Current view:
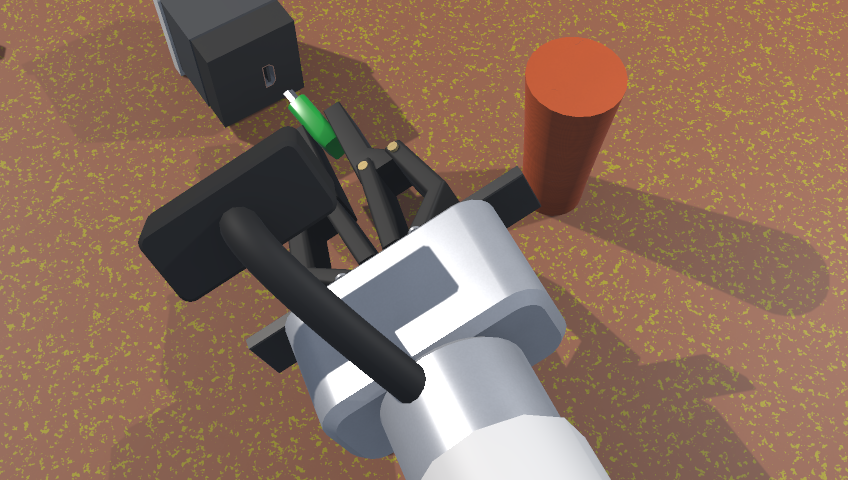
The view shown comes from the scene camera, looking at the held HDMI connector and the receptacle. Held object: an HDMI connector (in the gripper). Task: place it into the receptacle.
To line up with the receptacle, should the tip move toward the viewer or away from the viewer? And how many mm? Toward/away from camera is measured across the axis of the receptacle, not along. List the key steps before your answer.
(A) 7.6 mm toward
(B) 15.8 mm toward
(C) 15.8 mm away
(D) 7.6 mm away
Tip at x=293, y=97, receptacle at x=269, y=75
Gap along the axis ≈ 24.2 mm
Pushed straight in, it lands at x=267, y=64
Its miss has a component of 9.7 px toward the viewer
Scale that way ≈ 1.27 px/mm
Offset = 9.7 / 1.27 = 7.6 mm
=> D
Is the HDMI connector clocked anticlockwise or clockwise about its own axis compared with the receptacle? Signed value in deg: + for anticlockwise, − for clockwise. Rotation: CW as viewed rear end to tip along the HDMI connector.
20
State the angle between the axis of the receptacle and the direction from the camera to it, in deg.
53°
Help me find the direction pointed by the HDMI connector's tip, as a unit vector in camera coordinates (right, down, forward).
[-0.58, -0.67, 0.45]
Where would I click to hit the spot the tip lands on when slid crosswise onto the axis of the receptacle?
x=294, y=107
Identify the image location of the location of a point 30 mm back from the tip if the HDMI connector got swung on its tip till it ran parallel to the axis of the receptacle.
x=325, y=139
